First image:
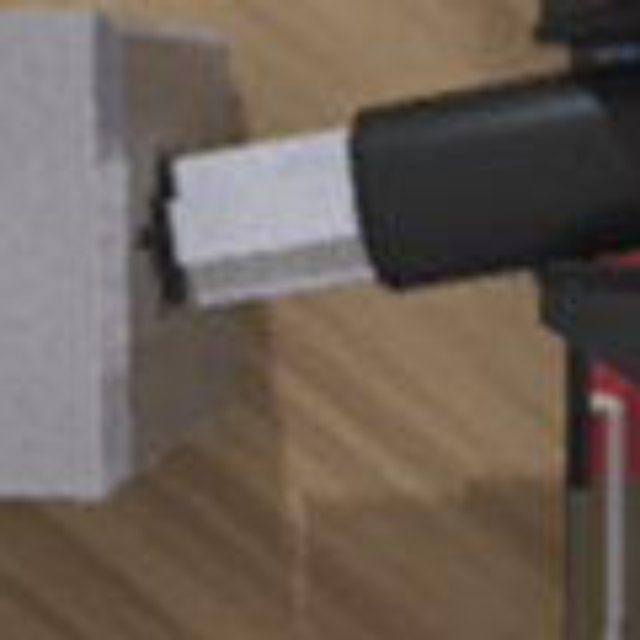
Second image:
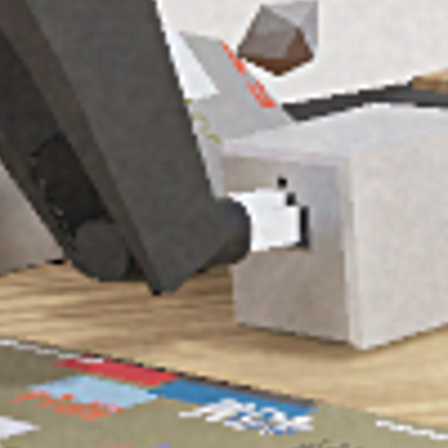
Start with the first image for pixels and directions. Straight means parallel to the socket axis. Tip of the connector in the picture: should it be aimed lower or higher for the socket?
higher

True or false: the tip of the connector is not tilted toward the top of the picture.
True

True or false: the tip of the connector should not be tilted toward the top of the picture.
False

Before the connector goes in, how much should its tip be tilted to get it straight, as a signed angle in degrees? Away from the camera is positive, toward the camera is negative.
-7°

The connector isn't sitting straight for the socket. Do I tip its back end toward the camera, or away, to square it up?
Away

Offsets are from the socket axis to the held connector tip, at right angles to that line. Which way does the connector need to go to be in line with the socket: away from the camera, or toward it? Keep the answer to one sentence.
It needs to go away from the camera.

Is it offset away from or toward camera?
Toward
